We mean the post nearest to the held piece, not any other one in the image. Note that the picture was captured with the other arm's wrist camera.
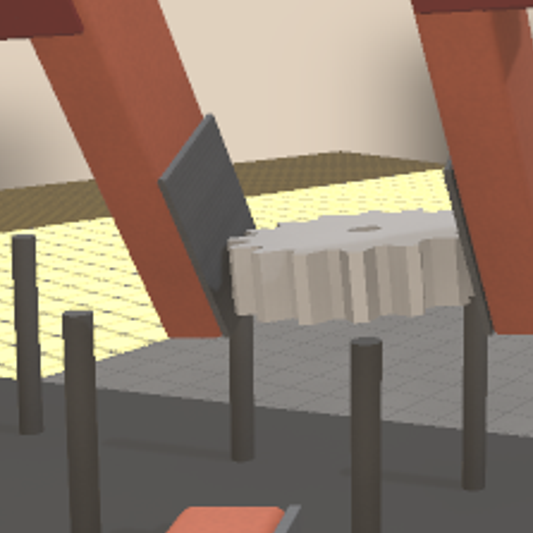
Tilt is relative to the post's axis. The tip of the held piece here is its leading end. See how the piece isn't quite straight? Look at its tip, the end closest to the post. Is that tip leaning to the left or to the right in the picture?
Right
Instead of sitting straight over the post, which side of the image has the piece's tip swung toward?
Right
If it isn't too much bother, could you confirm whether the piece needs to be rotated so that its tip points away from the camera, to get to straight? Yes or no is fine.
Yes
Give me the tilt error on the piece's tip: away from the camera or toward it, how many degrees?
Toward the camera, 2°
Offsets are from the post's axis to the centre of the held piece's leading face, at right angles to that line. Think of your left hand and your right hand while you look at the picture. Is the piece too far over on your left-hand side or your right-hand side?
It's too far over on the right-hand side.
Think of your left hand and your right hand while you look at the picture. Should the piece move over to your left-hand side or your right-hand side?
It should move over to the left-hand side.
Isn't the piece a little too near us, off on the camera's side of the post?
No
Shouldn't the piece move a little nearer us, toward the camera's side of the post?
Yes
